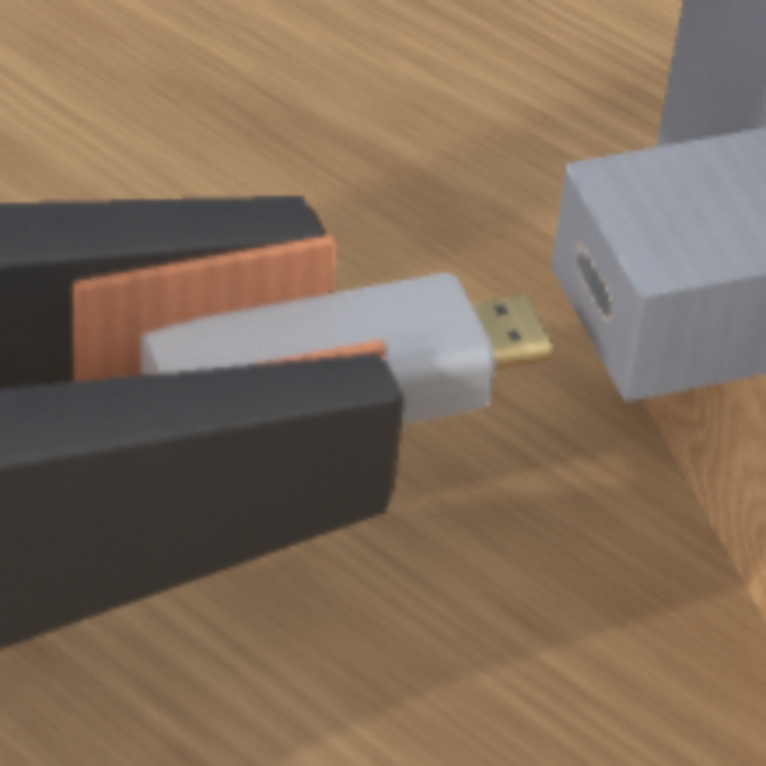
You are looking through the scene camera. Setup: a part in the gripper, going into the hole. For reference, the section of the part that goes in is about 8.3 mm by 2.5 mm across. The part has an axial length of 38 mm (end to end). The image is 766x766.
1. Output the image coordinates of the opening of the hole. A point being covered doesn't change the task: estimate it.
(593, 281)
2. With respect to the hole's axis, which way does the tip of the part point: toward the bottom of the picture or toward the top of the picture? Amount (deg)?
0.0°
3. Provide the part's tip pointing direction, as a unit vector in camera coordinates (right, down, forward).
[0.97, -0.18, 0.18]
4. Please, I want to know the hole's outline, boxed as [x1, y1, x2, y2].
[576, 247, 610, 316]
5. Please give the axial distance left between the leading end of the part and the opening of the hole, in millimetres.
7.4 mm
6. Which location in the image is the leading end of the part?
(538, 326)
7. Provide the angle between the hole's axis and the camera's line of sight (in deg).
69.7°
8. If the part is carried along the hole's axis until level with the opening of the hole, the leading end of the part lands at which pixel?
(609, 312)
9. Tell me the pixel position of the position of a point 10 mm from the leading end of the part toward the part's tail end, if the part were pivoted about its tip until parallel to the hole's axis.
(441, 344)
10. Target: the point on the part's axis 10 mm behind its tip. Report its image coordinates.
(441, 344)
